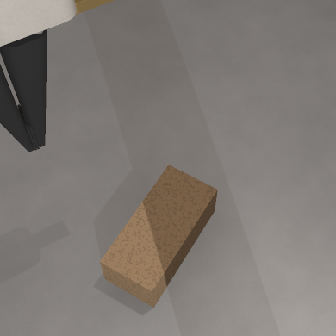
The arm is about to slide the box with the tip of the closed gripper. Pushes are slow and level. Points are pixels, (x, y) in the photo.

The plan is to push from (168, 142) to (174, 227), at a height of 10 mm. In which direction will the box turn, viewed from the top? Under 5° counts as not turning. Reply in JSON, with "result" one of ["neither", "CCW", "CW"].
{"result": "CW"}
